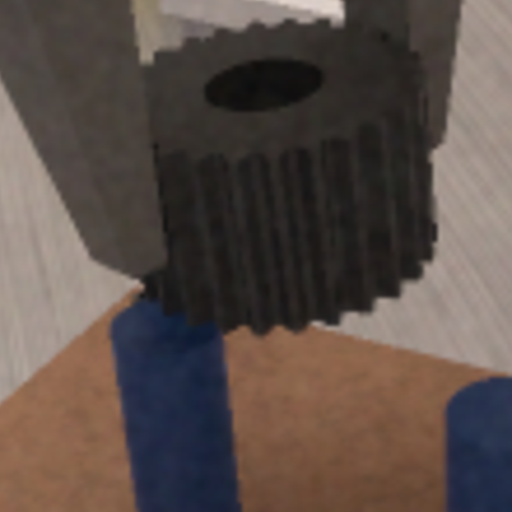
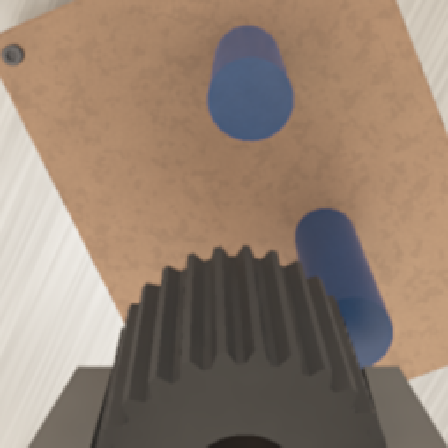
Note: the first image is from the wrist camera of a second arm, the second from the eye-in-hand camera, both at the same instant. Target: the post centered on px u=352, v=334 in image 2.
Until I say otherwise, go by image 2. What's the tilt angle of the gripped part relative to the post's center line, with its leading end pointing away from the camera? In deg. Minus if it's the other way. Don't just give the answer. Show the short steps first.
If it were straight, the gripped part would be seen about 38° from end-on
It's seen about 40° from end-on
Its rear end leans 40 - 38 = 2° away from the camera, so its leading end points toward the camera
=> -2

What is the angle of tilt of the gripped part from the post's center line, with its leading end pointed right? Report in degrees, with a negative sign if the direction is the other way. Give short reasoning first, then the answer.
Leading end at (233, 349)
10 mm back along its center line: (236, 397)
If it were straight, that would be at (233, 396)
The difference has a component of 3.3 px right
At about 6.54 px/mm, that's 3.3 / 6.54 = 0.5 mm
Its rear end leans asin(0.5 / 10) = 3° that way, so its leading end points left
=> -3

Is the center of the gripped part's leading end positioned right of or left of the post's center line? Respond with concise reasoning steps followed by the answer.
Leading end at (233, 349), post at (352, 334)
Gap along the axis ≈ 1.3 mm
Pushed straight on, it lands at (233, 344)
Its miss has a component of 119.5 px left
Scale that way ≈ 5.83 px/mm
Offset = 119.5 / 5.83 = 20.5 mm
=> Left
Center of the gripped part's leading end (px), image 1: (286, 251)
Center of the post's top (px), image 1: (165, 325)
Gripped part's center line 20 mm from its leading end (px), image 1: (266, 110)
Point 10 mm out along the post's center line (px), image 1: (157, 254)
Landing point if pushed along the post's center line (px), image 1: (287, 260)
